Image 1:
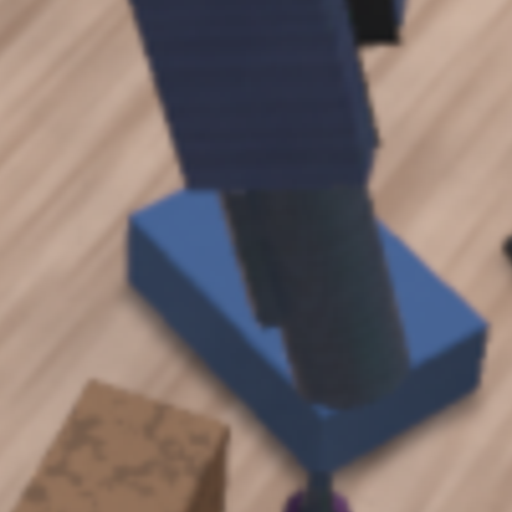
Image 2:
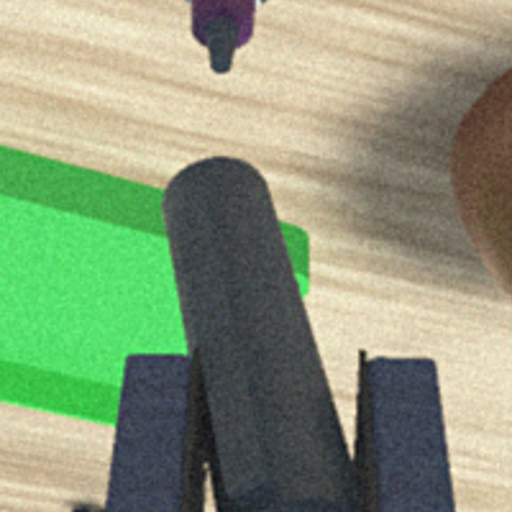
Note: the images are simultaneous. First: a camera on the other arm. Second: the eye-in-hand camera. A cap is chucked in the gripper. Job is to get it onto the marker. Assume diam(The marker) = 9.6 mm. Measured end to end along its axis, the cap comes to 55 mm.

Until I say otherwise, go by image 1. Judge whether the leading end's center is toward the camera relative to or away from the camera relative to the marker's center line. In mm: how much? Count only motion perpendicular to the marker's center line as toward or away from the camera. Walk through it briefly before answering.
Image 1: leading end at [353, 373], marker at [320, 479]
Image 2: leading end at [215, 200], marker at [220, 67]
Let g be the gap along the axis, d the offset away from image 1's camera, and s the offset to the right in image 1
s ≈ 2.4 mm
In image 1 it looks 12.4 mm out along the axis: 0.62 g + 0.79 d - 0.01 s = 12.4
In image 2 it looks 16.8 mm out along the axis: 0.74 g - 0.09 d + 0.66 s = 16.8
Solving: g = 20.5 mm, d = -0.4 mm
Final answer: Toward, 0.4 mm

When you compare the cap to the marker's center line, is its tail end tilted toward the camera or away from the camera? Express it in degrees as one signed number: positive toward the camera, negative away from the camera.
-12

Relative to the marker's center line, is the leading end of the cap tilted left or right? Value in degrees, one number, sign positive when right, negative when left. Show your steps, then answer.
Leading end at [353, 373]
20 mm back along its center line: [315, 230]
If it were straight, that would be at [366, 254]
The difference has a component of 53.7 px left
At about 9.14 px/mm, that's 53.7 / 9.14 = 5.9 mm
Its tail end leans asin(5.9 / 20) = 17° that way, so its leading end points right
Final answer: 17
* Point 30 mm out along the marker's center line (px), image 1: [337, 314]
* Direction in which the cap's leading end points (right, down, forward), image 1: [0.23, 0.80, 0.56]
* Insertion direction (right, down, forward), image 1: [-0.04, 0.65, 0.76]
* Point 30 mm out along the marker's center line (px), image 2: [212, 253]
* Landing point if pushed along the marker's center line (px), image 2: [220, 79]
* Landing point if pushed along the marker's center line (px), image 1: [340, 483]
